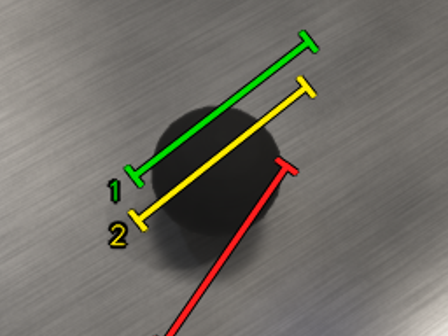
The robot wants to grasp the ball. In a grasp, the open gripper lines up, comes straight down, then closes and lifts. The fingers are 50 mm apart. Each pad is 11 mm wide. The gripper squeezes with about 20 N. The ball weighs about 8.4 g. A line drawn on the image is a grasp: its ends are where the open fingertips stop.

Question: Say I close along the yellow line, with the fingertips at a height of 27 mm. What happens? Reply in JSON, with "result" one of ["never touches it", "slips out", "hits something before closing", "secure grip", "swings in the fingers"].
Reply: {"result": "slips out"}
